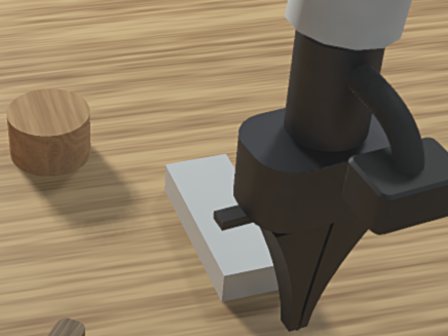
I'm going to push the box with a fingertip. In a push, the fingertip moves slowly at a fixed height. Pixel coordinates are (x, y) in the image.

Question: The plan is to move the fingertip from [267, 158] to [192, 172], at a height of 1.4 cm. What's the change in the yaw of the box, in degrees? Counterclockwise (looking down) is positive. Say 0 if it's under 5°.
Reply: 22
